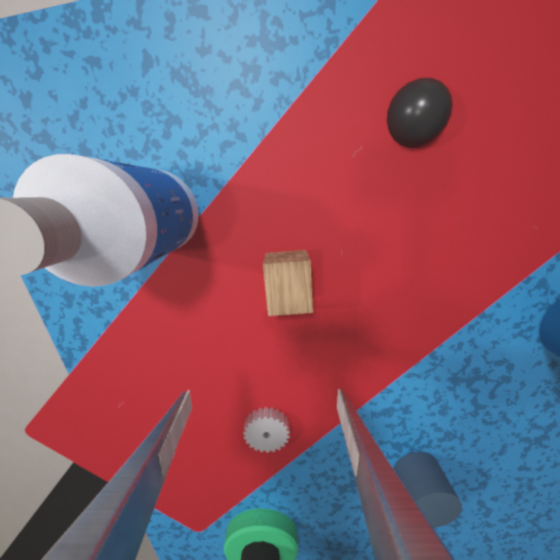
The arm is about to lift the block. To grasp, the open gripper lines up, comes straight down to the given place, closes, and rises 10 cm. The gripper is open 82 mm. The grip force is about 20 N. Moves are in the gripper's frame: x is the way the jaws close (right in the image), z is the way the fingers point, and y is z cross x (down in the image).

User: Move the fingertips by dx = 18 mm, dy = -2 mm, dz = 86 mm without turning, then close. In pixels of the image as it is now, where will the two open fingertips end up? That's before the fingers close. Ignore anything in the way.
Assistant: (243, 324) and (338, 323)

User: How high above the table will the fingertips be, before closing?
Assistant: 19 mm

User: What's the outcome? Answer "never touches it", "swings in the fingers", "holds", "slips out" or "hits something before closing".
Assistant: never touches it
